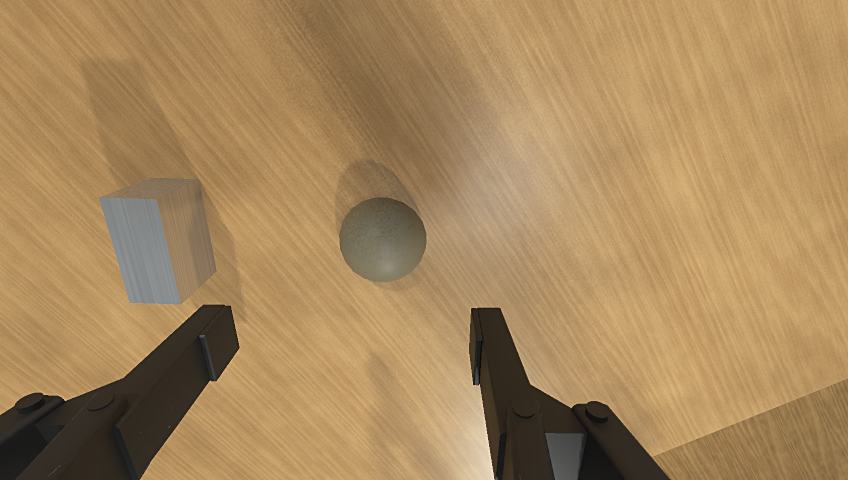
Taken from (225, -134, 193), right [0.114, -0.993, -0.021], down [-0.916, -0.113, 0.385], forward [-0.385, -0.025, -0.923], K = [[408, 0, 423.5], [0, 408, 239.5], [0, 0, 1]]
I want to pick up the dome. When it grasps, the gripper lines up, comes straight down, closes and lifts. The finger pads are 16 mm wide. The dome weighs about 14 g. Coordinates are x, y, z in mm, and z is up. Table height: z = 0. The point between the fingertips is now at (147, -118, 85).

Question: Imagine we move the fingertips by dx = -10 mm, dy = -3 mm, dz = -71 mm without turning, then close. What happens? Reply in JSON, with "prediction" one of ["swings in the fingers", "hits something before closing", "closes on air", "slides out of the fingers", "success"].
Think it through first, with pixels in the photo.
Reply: Open fingertips: (307, 259) and (460, 260)
Their height above the table: 14 mm
Way in: clear.
The fingers overlap it by 8 mm from their tips.
They meet a corner or a slope.
That's too steep for friction to hold.
Answer: {"prediction": "slides out of the fingers"}
